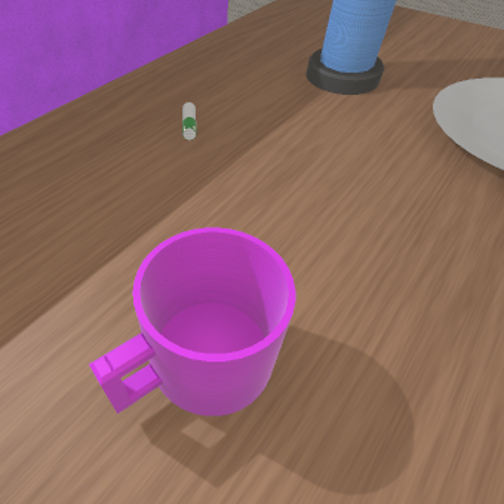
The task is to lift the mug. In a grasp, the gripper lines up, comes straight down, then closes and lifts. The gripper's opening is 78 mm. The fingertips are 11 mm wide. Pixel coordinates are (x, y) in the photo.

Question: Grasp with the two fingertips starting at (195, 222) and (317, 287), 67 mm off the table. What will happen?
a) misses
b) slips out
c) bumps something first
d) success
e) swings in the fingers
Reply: b
